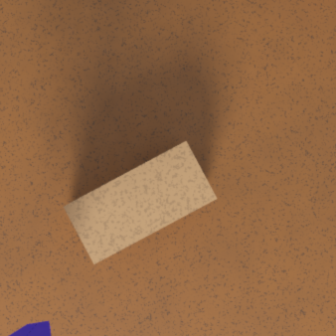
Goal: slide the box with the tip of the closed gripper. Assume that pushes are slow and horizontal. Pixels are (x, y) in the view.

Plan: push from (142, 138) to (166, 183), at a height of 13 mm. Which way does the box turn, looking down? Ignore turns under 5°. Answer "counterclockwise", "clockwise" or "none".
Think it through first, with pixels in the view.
In the view, it goes mostly down.
The center of mass is at (138, 200).
The push's line passes right of the center of mass.
Pushing down, right of the center of mass, turns it clockwise.
Answer: clockwise
